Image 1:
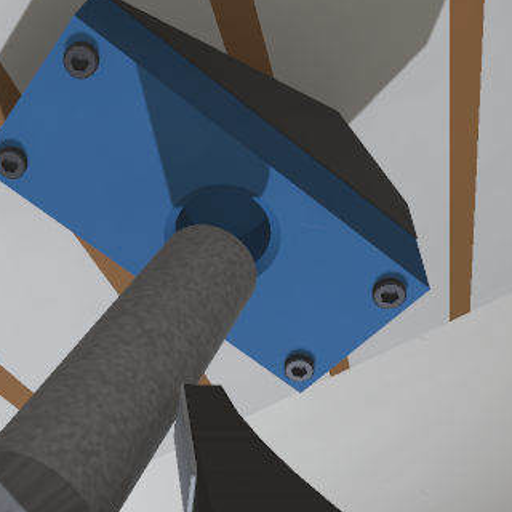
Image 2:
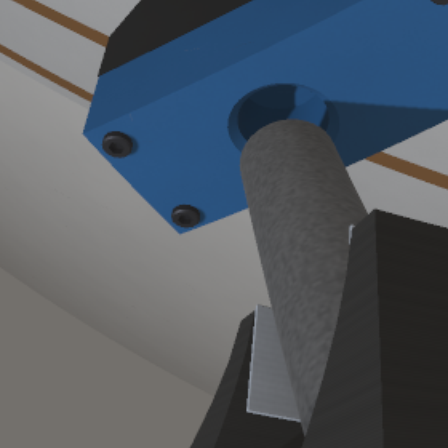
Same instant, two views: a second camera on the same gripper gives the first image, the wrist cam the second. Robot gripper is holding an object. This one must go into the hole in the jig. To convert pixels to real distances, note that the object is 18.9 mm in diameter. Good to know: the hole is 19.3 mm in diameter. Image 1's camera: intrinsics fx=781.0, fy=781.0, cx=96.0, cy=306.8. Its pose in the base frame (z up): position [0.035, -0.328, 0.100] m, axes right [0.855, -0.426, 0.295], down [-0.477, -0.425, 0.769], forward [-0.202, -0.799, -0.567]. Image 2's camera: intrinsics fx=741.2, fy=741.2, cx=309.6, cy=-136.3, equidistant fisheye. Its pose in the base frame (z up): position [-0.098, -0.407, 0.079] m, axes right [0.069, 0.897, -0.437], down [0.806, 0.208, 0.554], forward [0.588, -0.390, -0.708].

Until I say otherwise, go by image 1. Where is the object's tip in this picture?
[207, 270]
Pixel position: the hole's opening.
[221, 237]
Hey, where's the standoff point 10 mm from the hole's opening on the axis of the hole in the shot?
[218, 262]
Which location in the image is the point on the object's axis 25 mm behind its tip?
[156, 340]
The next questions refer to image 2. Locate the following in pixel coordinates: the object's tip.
[288, 162]
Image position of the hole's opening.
[283, 126]
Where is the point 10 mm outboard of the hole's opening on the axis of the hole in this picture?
[285, 159]
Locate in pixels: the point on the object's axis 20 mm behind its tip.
[308, 218]
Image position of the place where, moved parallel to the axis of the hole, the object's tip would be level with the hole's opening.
[285, 120]
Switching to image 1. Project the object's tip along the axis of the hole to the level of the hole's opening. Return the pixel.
[212, 238]
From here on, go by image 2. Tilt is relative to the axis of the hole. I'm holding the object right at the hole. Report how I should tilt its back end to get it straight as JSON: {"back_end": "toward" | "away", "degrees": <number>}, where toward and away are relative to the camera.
{"back_end": "away", "degrees": 13}
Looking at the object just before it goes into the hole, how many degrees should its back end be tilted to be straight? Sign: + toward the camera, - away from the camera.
-13°
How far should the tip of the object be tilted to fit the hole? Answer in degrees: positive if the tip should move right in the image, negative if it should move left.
+8°
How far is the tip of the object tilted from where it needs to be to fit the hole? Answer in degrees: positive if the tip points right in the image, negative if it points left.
-8°
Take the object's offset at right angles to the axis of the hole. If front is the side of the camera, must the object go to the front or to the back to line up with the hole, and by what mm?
To the back, 2 mm.
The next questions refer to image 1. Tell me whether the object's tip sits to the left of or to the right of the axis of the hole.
Left
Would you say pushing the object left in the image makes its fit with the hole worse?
Yes
